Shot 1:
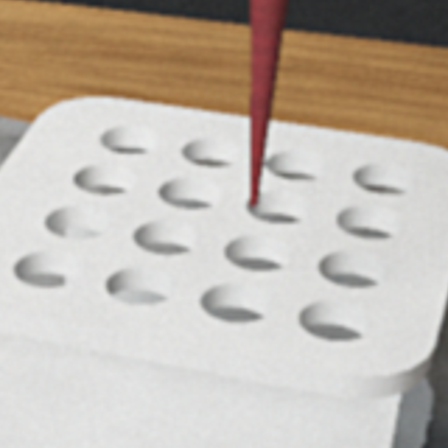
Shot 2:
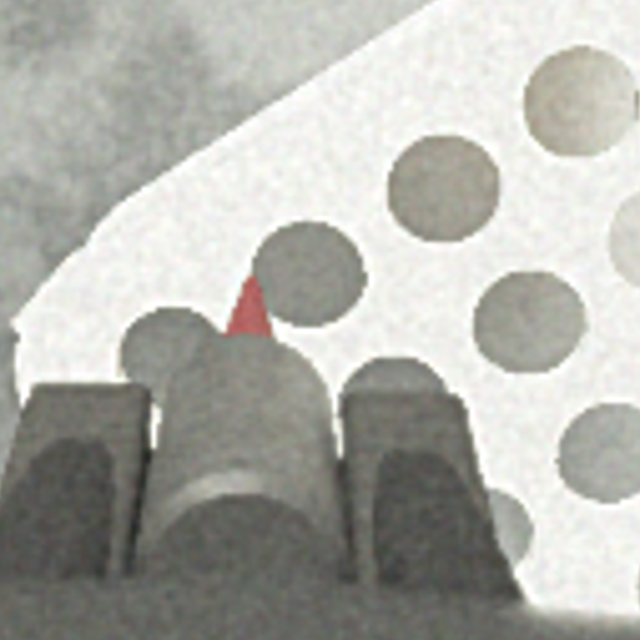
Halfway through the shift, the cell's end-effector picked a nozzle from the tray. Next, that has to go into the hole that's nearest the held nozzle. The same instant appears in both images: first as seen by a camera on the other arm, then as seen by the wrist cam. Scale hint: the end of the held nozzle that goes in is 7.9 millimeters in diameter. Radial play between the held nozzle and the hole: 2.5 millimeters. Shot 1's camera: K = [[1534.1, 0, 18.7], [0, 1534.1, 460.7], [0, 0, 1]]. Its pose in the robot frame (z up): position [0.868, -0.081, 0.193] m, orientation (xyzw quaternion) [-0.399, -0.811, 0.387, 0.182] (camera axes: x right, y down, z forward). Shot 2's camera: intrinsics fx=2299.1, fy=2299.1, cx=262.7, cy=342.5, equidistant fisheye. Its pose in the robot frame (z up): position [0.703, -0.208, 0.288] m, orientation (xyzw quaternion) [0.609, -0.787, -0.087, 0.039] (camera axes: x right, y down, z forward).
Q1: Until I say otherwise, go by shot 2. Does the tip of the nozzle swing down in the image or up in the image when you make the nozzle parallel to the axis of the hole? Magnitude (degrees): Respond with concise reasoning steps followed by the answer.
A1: Tip at [250, 283]
50 mm back along its center line: [247, 403]
If it were straight, that would be at [218, 386]
The difference has a component of 16.8 px down in the image
At about 12.68 px/mm, that's 16.8 / 12.68 = 1.3 mm
Its rear end leans asin(1.3 / 50) = 1° that way, so its tip points up in the image
Final answer: 1° down
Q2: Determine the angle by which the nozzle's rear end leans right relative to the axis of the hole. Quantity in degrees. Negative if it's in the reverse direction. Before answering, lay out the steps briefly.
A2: Tip at [250, 283]
50 mm back along its center line: [247, 403]
If it were straight, that would be at [218, 386]
The difference has a component of 28.9 px right
At about 12.94 px/mm, that's 28.9 / 12.94 = 2.2 mm
Its rear end leans asin(2.2 / 50) = 3° that way, so its tip points left
Final answer: 3
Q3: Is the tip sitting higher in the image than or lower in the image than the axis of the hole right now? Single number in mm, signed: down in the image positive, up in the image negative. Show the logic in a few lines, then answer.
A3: Tip at [250, 283], hole at [308, 278]
Gap along the axis ≈ 23.2 mm
Pushed straight in, it lands at [261, 248]
Its miss has a component of 29.4 px up in the image
Scale that way ≈ 9.11 px/mm
Offset = 29.4 / 9.11 = 3.2 mm
Final answer: -3.2
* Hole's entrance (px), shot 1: [235, 302]
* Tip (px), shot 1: [253, 204]
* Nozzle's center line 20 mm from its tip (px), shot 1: [262, 88]
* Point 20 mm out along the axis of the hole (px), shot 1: [244, 203]
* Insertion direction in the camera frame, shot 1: [0.01, 0.77, 0.63]
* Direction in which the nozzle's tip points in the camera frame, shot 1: [0.02, 0.80, 0.59]
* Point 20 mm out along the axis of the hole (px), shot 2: [302, 310]
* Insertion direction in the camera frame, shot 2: [0.05, -0.19, 0.98]
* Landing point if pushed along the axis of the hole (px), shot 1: [242, 322]
